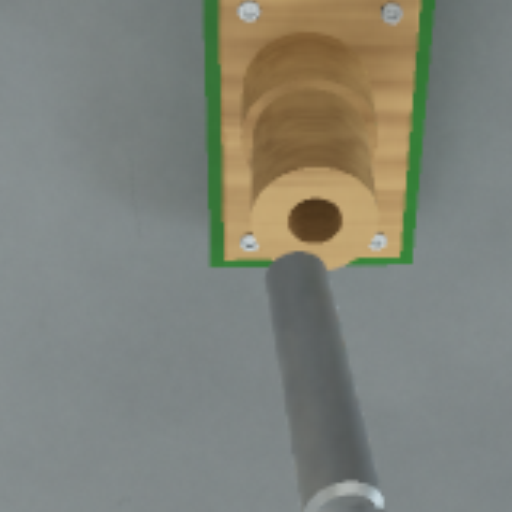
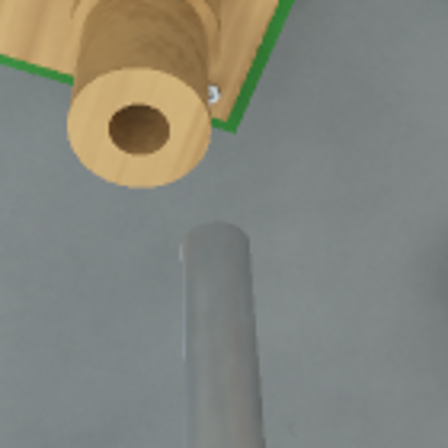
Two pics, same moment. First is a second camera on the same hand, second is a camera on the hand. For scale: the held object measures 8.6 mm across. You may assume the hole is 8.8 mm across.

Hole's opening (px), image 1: (315, 221)
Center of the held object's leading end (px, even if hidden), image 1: (295, 274)
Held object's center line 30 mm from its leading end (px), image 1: (327, 430)
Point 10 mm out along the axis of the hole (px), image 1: (317, 259)
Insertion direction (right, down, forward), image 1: [-0.12, -0.52, 0.85]
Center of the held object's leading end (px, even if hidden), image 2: (215, 241)
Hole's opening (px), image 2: (139, 130)
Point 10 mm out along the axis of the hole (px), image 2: (136, 170)
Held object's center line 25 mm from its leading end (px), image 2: (223, 403)
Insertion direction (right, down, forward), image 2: [-0.05, -0.62, 0.78]
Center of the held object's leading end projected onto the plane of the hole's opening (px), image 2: (212, 127)
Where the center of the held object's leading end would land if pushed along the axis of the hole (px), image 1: (292, 170)

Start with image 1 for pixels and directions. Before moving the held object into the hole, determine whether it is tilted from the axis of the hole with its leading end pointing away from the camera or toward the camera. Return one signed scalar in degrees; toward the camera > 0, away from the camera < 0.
-3

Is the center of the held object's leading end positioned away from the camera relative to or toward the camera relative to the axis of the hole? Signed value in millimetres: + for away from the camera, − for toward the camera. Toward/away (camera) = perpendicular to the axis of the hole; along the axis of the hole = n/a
-9.9

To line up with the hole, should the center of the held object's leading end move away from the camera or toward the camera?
Away

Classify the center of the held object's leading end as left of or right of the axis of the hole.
Left

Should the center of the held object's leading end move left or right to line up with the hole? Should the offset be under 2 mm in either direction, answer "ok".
Right
